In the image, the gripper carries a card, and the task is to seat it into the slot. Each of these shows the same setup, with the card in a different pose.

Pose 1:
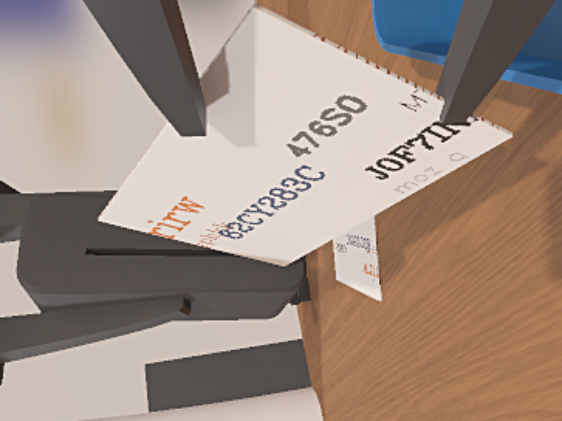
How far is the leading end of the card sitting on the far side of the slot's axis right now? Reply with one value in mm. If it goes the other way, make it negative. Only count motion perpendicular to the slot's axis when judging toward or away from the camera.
-0.4
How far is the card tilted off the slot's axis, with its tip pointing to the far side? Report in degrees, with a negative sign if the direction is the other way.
-2
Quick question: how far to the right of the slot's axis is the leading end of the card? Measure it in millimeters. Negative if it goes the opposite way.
2.5
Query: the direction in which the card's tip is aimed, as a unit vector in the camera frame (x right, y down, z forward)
[-0.57, 0.33, 0.75]

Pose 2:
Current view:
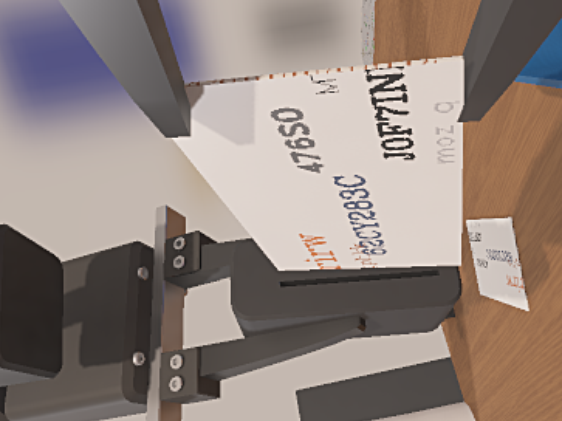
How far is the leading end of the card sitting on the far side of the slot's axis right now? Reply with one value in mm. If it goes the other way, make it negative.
-6.5
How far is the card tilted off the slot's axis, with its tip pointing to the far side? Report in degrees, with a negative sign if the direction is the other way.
3
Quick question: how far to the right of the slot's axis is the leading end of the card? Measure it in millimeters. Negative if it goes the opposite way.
1.4
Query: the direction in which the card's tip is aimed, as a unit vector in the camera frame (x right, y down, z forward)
[0.19, 0.41, 0.89]

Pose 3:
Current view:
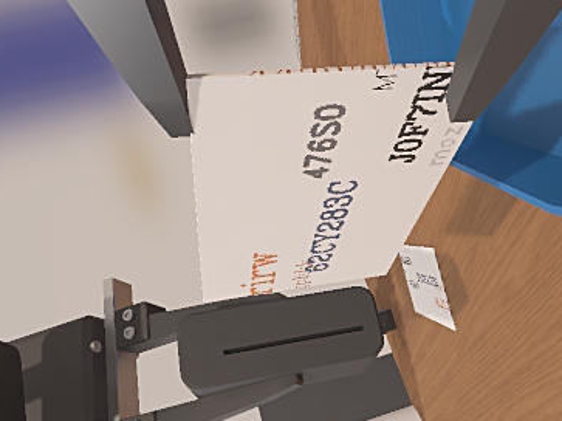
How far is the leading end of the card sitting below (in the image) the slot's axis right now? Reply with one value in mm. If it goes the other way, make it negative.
0.0
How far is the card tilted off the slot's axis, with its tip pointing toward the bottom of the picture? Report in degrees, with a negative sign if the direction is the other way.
5
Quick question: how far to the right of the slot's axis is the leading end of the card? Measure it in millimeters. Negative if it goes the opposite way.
0.0
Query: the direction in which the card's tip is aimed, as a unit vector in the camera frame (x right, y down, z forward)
[-0.17, 0.49, 0.86]

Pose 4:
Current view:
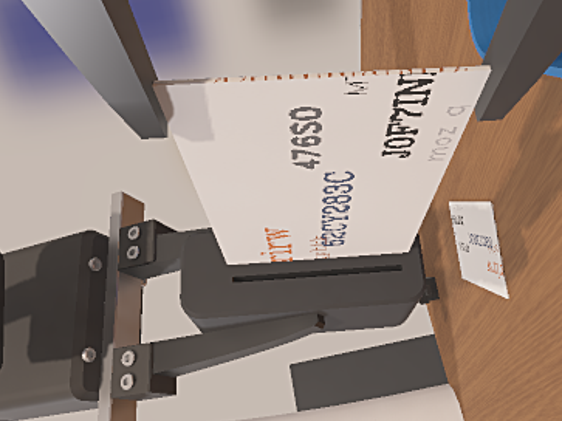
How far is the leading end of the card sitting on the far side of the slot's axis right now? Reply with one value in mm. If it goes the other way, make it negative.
0.0
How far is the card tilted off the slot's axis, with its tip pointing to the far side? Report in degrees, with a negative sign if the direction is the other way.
0
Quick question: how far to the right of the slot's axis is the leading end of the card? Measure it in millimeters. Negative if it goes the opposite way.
0.0
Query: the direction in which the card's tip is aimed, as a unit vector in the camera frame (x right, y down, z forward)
[-0.04, 0.37, 0.93]

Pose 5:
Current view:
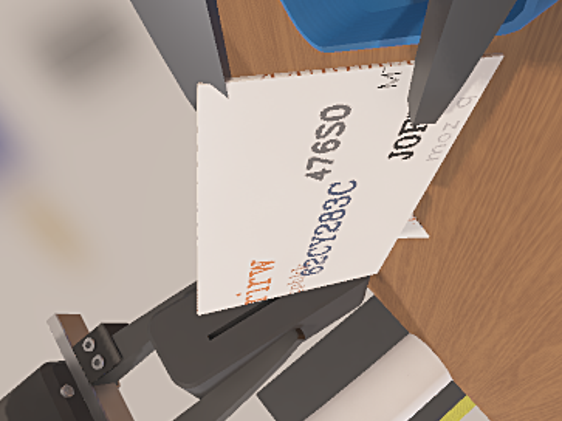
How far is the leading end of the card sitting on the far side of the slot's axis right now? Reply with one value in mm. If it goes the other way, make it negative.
-10.2
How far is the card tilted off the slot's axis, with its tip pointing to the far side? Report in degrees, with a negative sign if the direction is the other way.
-6
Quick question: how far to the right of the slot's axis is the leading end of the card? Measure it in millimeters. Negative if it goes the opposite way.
4.3
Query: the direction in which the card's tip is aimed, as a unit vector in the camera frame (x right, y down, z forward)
[-0.21, 0.51, 0.84]

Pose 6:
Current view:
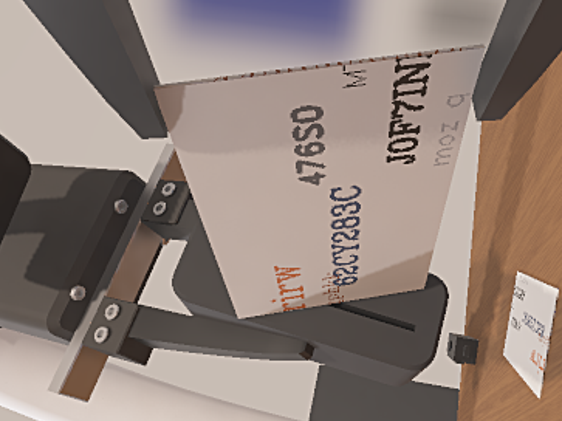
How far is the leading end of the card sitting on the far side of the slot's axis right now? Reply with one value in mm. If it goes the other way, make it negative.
-0.4
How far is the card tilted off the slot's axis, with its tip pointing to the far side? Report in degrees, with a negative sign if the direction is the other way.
-11
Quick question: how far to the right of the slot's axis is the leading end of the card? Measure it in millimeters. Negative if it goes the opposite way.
2.7
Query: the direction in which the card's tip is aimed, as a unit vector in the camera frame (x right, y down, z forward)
[0.01, 0.54, 0.84]

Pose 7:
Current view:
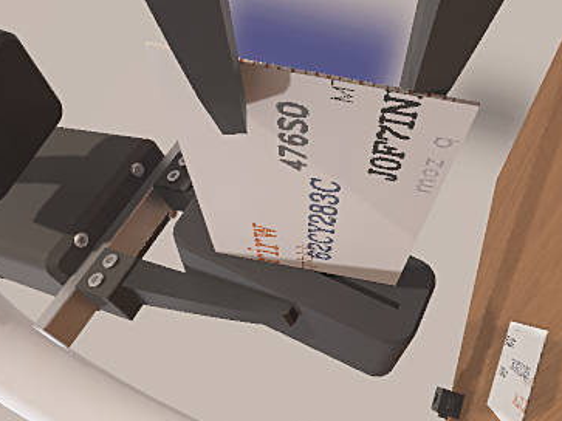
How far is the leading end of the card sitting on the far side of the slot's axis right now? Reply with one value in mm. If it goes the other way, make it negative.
-0.6
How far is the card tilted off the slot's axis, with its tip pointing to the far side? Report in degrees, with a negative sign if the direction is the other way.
4
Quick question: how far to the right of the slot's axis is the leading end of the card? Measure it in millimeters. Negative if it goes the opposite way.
-2.5
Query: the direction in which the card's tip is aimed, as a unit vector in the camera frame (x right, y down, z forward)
[-0.07, 0.41, 0.91]

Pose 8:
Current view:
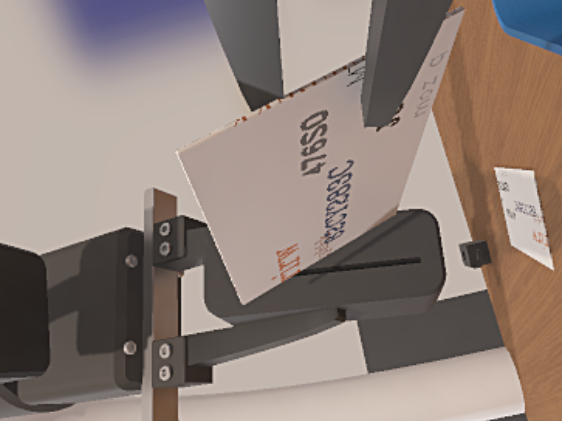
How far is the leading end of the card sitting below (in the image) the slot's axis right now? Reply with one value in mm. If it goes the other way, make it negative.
0.2
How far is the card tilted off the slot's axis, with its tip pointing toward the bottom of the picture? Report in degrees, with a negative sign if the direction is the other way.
5
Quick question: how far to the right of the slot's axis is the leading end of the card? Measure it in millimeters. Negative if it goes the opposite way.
-3.0
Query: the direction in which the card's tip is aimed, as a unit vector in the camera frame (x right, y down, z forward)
[-0.04, 0.37, 0.93]
